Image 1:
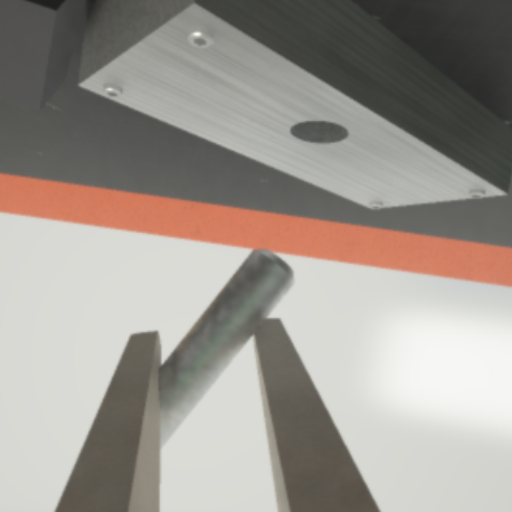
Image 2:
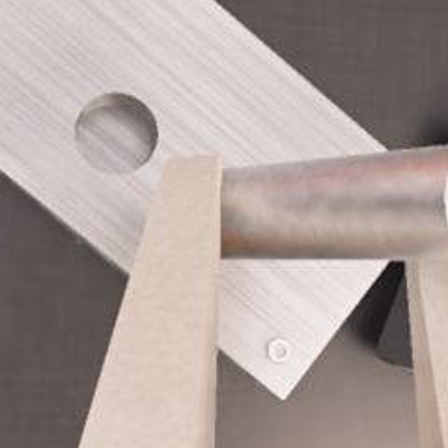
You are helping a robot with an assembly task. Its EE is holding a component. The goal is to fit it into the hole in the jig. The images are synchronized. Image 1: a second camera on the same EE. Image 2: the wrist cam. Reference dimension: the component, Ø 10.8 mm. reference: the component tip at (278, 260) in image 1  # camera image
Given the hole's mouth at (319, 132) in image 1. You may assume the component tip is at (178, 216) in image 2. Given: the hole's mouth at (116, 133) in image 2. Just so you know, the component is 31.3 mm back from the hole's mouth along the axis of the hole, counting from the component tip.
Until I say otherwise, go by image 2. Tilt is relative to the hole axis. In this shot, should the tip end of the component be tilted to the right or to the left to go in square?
It should be tilted to the right.

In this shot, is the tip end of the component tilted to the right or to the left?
It's tilted to the left.

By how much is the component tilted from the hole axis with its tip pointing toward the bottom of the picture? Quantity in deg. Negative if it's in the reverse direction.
0

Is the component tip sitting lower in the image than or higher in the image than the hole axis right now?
lower

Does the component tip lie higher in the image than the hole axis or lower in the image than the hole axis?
lower

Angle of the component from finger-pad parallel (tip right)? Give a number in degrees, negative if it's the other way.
-45

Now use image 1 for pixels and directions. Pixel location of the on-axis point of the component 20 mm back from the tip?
(216, 338)

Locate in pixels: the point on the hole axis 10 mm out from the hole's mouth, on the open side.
(311, 177)

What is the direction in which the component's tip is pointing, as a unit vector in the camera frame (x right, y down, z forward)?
[0.62, -0.78, -0.08]

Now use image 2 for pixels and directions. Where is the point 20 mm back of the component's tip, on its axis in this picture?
(289, 210)

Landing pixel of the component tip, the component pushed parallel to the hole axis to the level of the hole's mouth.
(153, 225)

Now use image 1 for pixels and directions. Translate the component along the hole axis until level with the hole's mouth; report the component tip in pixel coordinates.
(303, 101)

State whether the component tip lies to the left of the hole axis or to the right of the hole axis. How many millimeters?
4.1 mm left

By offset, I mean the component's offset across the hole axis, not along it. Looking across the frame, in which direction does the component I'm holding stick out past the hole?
To the left.
